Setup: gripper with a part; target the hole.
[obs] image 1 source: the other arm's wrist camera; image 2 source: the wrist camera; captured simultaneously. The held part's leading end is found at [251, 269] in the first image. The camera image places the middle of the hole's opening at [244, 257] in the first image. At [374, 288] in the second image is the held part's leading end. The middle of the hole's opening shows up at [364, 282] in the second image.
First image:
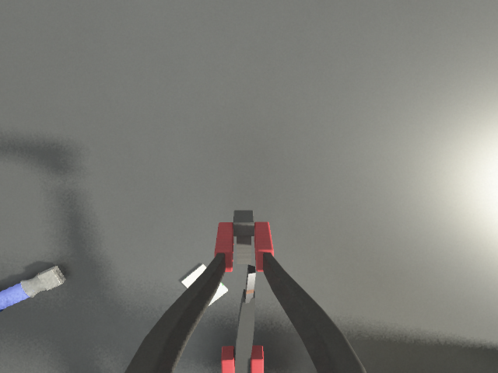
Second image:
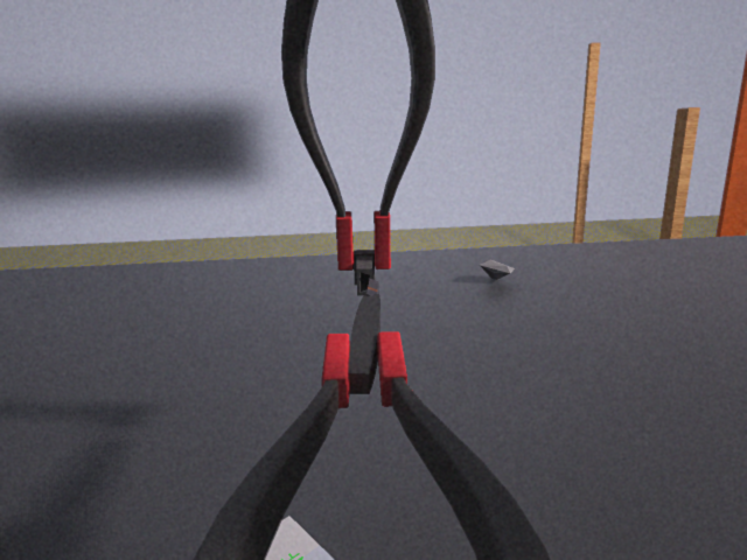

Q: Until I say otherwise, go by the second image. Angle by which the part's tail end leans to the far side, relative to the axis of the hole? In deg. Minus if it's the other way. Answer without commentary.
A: -1

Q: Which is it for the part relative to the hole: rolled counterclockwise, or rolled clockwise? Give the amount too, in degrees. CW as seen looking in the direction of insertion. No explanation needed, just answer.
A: 0 degrees
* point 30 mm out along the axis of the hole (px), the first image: [244, 304]

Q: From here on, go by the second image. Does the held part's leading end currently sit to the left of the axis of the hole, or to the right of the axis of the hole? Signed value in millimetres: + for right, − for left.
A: 4.1

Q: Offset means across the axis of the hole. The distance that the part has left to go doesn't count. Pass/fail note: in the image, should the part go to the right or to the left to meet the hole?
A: To the left
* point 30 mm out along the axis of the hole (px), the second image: [366, 309]
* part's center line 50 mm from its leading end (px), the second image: [365, 341]
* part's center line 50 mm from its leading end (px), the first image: [243, 343]
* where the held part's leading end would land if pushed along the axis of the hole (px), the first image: [251, 257]
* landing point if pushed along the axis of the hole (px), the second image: [373, 282]
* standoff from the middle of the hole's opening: 7.4 mm
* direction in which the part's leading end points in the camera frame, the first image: [0.09, -0.95, -0.30]

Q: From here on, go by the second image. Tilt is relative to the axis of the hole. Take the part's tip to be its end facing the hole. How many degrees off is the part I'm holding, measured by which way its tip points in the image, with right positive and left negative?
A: 5°
